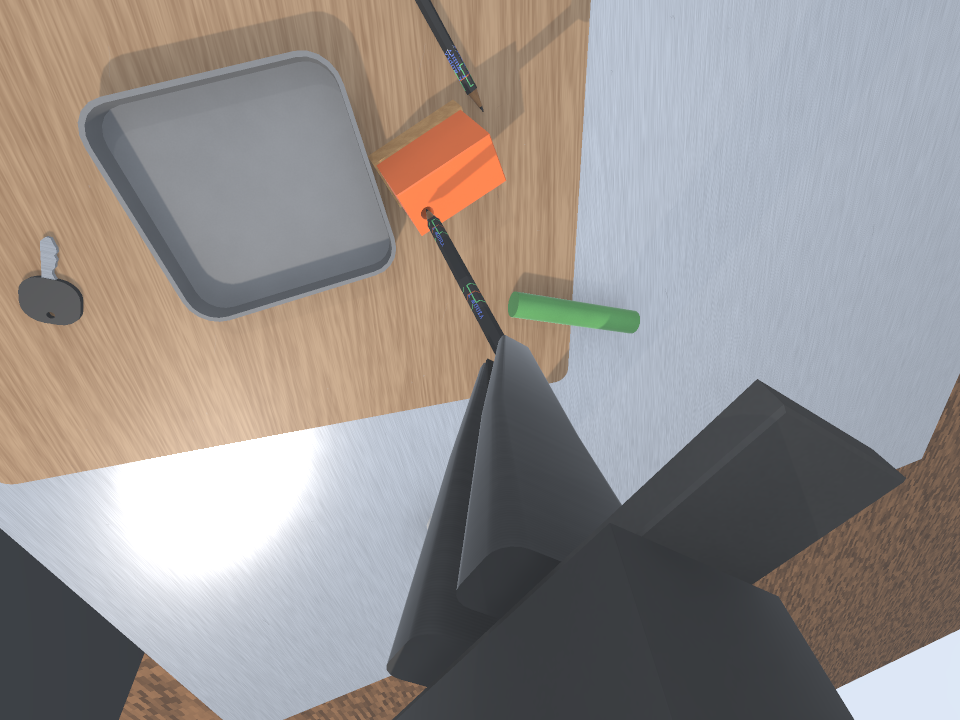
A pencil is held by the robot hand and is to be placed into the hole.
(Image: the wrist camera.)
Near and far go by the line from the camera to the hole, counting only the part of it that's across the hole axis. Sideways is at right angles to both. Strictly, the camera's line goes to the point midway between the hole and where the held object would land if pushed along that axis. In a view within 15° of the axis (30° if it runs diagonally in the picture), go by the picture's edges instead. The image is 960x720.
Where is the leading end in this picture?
[426, 209]
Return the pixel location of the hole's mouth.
[427, 213]
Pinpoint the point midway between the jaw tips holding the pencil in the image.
[503, 357]
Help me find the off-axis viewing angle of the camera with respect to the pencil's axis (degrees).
35
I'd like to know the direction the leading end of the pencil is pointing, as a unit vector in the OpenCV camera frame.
[-0.36, -0.74, 0.57]
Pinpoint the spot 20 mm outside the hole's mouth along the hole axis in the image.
[440, 230]
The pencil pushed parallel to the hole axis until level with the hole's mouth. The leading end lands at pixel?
[424, 206]
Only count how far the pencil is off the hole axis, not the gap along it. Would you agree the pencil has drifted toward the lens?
Yes
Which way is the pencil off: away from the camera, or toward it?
toward
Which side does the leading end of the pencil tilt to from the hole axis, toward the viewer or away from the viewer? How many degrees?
2° toward
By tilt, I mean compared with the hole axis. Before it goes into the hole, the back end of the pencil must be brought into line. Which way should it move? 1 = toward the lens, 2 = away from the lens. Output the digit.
1
